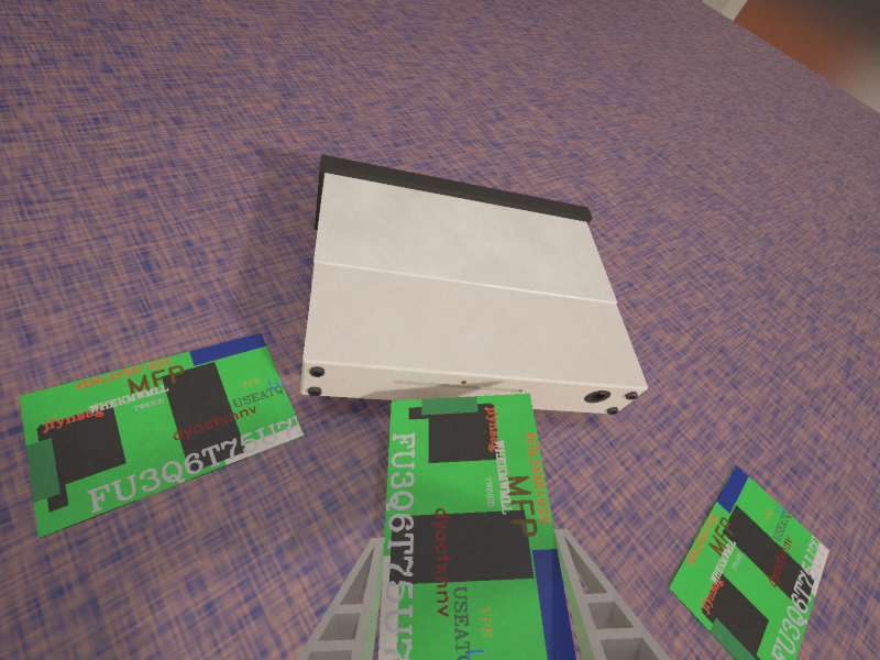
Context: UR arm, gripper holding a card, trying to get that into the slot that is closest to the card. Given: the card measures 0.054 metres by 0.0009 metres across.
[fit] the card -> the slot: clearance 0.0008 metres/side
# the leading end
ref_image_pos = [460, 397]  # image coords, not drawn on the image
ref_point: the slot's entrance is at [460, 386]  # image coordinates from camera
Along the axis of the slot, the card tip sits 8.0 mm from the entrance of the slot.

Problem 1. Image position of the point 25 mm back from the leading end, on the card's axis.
[464, 458]

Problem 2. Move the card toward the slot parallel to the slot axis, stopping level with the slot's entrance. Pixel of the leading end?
[458, 379]

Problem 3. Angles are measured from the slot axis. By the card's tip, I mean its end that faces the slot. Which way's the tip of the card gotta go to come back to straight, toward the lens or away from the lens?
Toward

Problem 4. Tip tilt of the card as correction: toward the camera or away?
As correction, the tip should be tilted 4° toward the camera.

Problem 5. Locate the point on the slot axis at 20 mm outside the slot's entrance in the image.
[465, 432]

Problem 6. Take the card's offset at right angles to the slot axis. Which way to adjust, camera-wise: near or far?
Far.

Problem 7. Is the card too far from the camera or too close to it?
Too close to the camera, by 6 mm.

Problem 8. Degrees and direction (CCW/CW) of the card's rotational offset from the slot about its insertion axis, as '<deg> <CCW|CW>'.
19 CCW

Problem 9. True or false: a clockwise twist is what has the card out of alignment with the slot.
False

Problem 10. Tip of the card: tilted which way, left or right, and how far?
2° to the right

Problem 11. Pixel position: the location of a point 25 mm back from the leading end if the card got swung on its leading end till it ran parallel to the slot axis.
[467, 459]

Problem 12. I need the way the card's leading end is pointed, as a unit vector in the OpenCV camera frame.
[-0.03, -0.76, 0.64]

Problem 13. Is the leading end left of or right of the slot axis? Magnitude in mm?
1 mm left
